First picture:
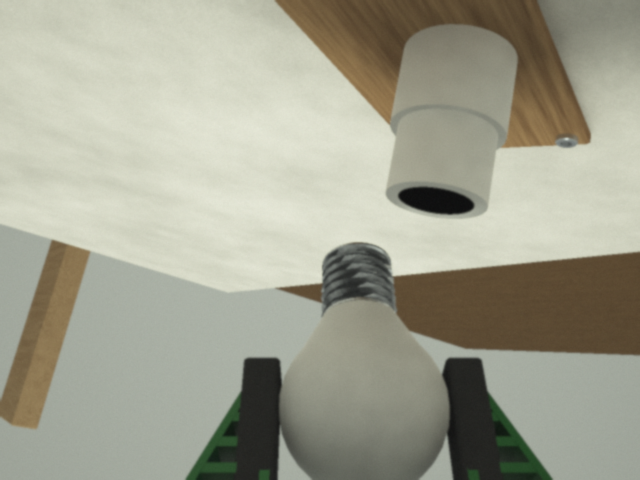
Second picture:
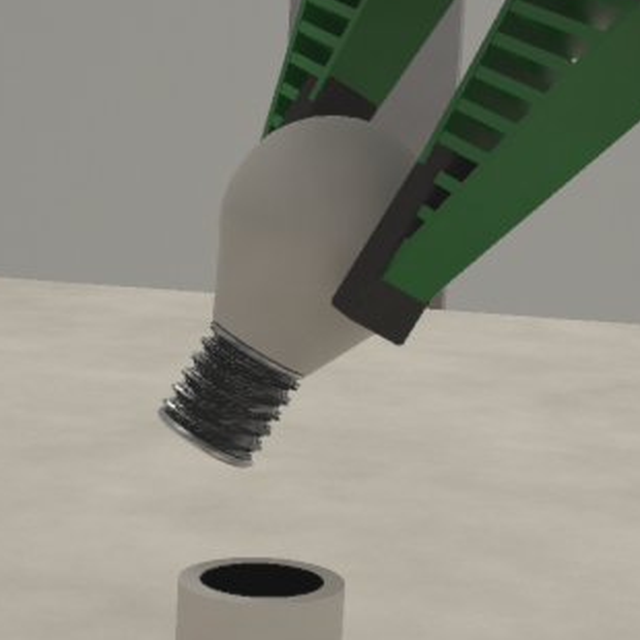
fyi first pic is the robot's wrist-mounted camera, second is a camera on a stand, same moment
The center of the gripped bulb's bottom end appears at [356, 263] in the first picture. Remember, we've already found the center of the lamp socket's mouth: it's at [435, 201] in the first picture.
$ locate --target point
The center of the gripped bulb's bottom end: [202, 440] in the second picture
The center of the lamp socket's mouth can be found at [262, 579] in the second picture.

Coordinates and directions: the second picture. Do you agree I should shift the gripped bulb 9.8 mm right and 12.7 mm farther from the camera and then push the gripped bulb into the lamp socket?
Not yet. That move goes the wrong way. Tilt the gripped bulb's rear end 28° left, pivoting on its leading end. Shift the gripped bulb 9.8 mm right and 12.7 mm closer to the camera. Then slide it straight in.
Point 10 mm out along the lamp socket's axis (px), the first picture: [429, 241]
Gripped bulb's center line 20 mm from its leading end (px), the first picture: [359, 334]
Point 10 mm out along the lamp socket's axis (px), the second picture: [265, 512]
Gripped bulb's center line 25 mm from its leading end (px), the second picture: [289, 300]
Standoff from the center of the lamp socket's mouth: 17.6 mm
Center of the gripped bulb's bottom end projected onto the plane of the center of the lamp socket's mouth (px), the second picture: [197, 554]
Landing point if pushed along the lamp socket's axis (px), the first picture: [369, 194]

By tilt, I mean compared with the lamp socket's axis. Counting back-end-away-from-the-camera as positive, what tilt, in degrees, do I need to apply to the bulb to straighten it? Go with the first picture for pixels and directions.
26 degrees

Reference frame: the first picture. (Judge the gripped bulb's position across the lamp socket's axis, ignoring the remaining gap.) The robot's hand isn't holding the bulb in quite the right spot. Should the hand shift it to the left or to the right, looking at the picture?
It should shift it to the right.

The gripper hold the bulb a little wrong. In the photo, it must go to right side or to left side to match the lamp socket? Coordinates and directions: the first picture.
Right side
